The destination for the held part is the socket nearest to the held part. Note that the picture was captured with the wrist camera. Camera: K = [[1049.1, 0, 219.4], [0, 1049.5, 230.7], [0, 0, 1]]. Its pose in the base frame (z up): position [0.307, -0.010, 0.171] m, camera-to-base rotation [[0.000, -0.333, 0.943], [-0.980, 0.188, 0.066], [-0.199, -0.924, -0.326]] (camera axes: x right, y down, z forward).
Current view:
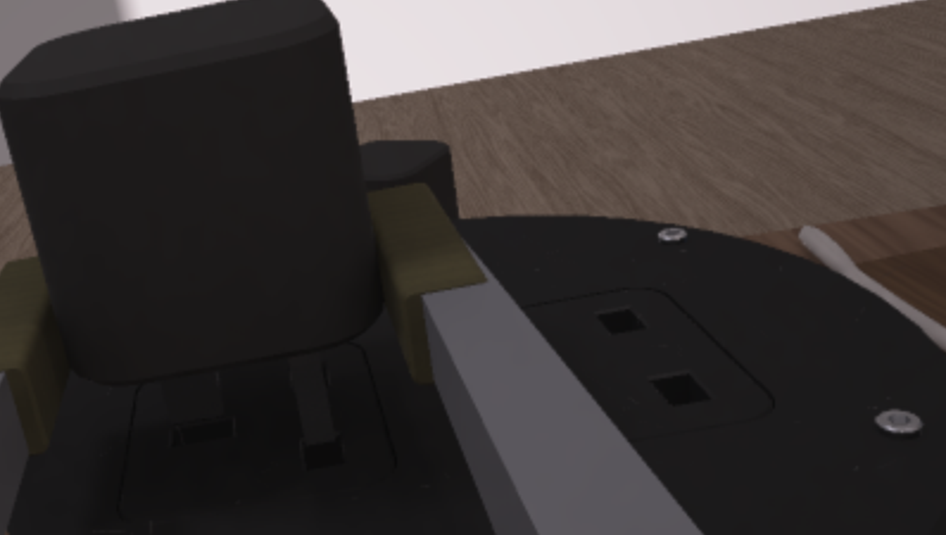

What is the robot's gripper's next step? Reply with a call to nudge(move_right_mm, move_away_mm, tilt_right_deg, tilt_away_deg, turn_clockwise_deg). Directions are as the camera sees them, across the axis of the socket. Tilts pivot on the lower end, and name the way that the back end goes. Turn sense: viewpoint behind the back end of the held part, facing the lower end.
nudge(0.0, 0.0, 0, 0, 0)
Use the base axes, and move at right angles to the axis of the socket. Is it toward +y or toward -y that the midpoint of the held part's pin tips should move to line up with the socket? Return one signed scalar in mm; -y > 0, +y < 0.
0
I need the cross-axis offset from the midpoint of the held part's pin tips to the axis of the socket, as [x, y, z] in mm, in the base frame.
[0.0, 0.0, 0.0]
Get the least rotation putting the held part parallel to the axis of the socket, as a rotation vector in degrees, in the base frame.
[0, 0, 0]
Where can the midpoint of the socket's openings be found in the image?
(252, 422)
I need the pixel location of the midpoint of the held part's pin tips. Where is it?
(248, 406)
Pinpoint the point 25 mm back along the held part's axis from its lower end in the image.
(214, 250)
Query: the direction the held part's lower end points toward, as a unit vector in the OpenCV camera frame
[0.20, 0.92, 0.33]
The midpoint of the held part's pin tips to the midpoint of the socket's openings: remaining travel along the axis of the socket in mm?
3 mm
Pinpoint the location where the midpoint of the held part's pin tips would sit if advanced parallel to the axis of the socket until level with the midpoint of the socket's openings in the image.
(252, 422)
